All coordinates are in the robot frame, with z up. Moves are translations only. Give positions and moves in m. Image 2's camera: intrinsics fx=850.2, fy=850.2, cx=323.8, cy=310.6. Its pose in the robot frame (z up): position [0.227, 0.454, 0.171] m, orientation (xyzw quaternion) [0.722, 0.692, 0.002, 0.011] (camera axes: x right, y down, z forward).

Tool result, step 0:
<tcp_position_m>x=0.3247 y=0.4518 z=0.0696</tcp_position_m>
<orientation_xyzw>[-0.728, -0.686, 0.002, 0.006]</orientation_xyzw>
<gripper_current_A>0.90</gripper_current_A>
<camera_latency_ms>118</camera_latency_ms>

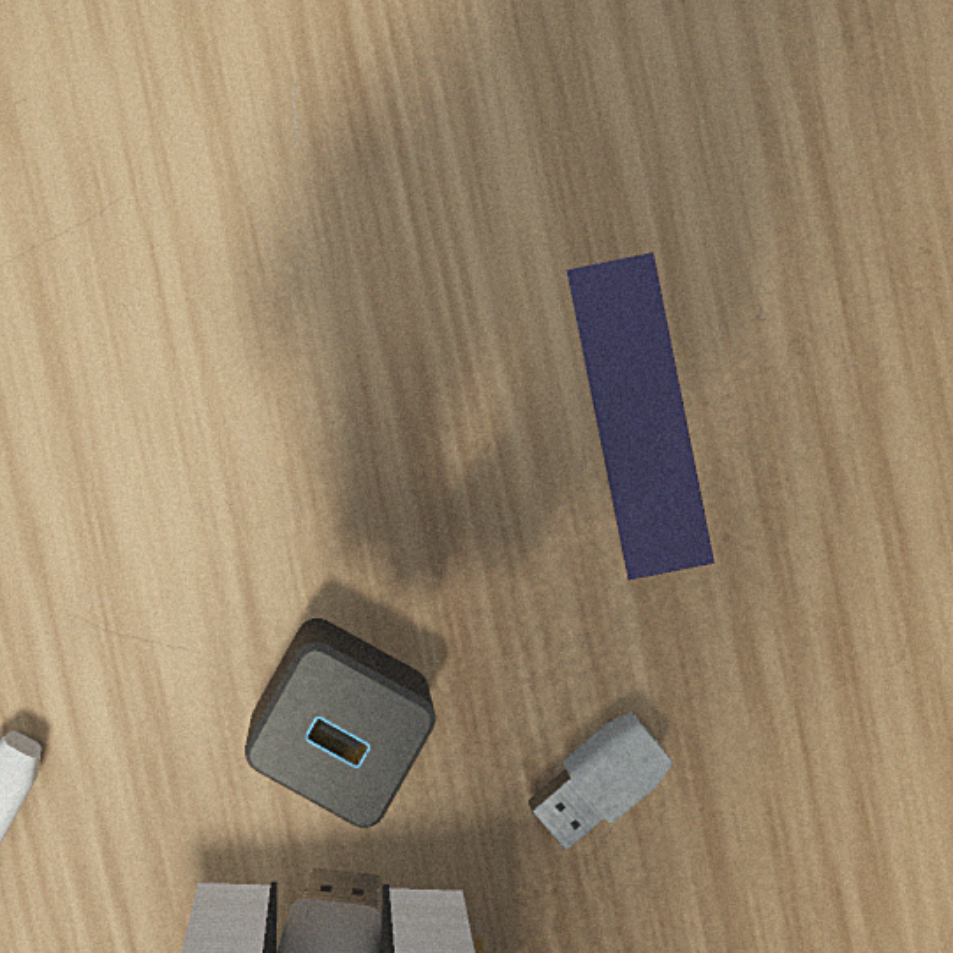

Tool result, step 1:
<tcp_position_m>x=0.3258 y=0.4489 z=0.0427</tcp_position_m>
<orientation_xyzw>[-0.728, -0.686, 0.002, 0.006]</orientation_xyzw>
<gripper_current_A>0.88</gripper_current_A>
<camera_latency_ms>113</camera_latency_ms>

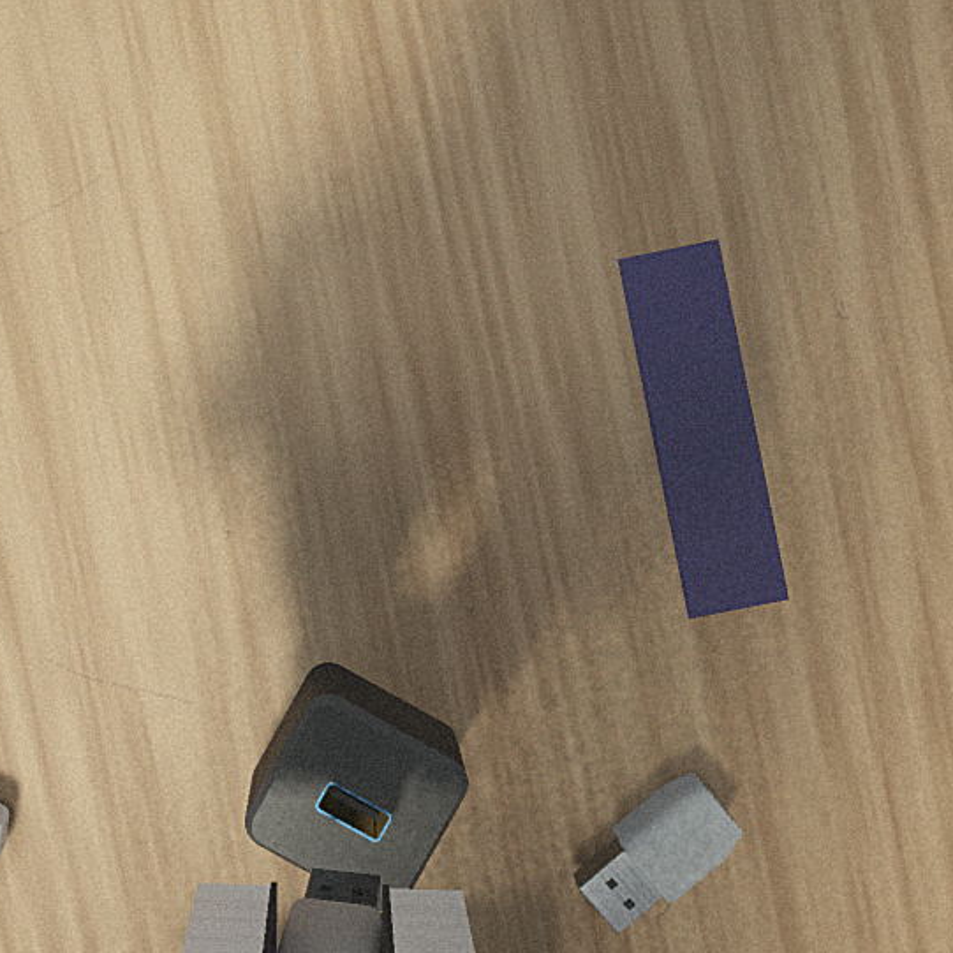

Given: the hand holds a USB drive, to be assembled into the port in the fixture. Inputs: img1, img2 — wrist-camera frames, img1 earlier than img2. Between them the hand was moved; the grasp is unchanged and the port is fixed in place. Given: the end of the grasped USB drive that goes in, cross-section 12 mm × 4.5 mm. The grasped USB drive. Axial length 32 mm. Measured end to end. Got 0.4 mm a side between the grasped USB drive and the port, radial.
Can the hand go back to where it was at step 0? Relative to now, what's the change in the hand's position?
x=-0.0011 y=0.0029 z=0.0269
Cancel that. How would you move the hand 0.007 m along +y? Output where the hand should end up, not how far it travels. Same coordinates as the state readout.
x=0.3258 y=0.4559 z=0.0427
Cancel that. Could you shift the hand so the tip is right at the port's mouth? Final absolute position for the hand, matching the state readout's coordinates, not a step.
x=0.3199 y=0.4507 z=0.0318
